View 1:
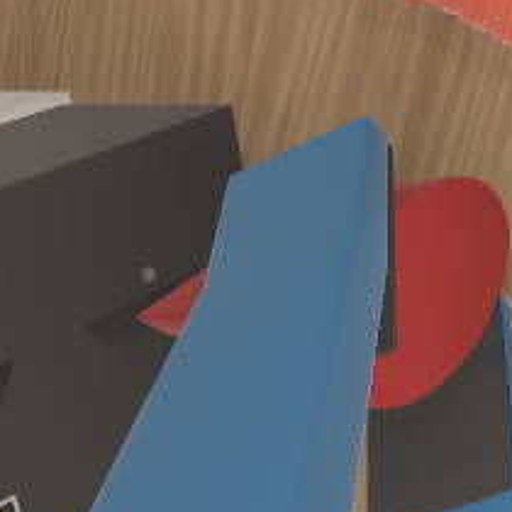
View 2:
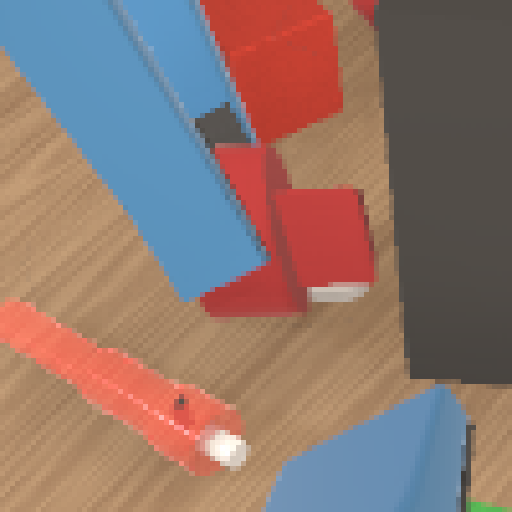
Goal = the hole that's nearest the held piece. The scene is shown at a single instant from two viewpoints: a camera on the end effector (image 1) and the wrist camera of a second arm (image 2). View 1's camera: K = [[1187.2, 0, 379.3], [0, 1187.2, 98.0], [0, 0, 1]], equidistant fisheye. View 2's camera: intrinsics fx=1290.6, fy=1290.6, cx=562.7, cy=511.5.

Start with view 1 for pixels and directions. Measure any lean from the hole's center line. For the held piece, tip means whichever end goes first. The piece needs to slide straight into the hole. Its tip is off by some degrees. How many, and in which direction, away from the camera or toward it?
3 degrees, toward the camera.
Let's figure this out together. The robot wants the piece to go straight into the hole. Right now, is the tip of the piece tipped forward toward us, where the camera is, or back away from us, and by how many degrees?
Forward toward us, 3 degrees.
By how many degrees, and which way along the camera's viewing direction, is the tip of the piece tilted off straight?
3° toward the camera
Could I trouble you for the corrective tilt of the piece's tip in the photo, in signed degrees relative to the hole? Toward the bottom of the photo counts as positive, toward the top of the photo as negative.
-7°
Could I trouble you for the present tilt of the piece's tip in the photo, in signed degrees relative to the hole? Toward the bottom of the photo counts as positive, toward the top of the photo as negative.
+7°
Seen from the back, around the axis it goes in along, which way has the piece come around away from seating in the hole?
Counterclockwise
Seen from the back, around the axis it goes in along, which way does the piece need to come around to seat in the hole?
Clockwise
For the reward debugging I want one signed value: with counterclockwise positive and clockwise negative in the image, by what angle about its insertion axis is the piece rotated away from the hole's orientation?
5°
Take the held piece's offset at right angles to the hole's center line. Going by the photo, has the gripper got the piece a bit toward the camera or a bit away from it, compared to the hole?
A bit toward the camera, 2 mm.
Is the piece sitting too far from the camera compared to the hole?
No
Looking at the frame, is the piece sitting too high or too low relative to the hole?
Too high
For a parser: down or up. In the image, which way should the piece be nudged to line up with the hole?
down
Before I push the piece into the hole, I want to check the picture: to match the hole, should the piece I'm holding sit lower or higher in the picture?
lower
